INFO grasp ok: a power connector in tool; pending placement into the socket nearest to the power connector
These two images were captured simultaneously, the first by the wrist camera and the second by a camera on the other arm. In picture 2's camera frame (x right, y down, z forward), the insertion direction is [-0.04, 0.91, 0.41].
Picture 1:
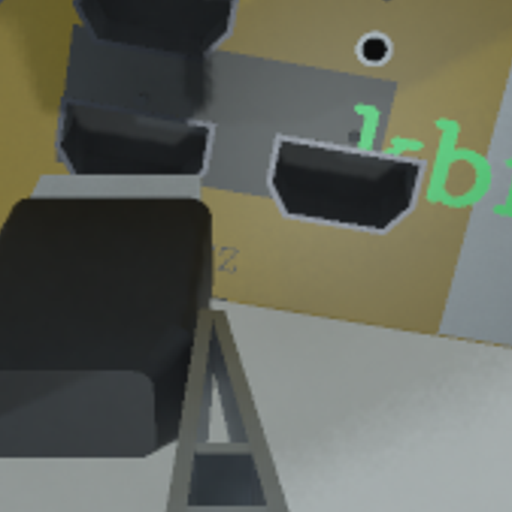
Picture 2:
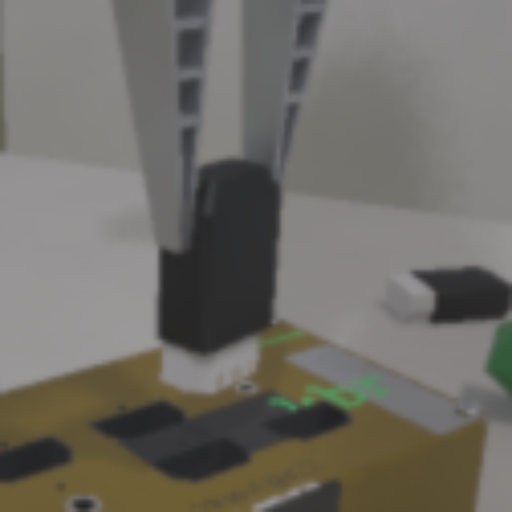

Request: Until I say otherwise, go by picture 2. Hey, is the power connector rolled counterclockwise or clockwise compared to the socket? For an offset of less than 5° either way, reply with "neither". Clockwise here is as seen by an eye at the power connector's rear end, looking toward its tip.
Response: counterclockwise
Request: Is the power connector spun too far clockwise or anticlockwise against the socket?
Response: anticlockwise
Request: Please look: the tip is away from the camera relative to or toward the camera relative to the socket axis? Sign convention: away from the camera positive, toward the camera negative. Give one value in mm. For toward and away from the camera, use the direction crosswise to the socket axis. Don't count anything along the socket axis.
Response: 1.1
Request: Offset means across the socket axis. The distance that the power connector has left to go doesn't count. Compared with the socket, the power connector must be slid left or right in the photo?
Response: Left
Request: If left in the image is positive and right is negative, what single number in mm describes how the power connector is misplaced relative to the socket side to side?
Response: -1.1 mm
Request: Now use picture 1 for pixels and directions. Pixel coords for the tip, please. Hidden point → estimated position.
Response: (123, 212)
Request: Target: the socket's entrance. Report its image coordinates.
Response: (132, 151)
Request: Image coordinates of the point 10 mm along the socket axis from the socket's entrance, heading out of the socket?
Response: (124, 176)
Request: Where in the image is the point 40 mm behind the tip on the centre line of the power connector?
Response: (76, 369)
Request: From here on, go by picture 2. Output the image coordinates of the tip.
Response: (214, 374)
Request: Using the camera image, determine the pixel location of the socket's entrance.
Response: (205, 460)
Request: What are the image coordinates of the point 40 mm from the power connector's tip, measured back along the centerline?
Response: (221, 208)
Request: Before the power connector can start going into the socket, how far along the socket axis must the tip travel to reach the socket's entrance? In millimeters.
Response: 21.9 mm
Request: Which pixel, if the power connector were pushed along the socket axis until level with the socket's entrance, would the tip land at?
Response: (210, 458)
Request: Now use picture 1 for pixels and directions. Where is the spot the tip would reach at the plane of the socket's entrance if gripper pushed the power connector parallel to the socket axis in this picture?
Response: (142, 152)
